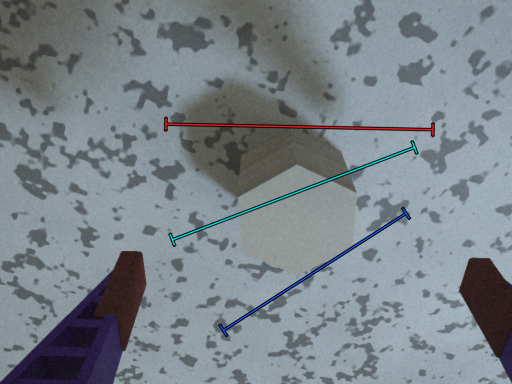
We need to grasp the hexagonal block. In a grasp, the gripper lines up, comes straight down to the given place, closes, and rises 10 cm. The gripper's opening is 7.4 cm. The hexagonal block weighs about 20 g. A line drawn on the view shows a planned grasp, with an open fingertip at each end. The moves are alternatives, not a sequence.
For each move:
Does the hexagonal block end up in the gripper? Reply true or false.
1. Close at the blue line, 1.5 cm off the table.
false
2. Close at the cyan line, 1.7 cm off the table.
true
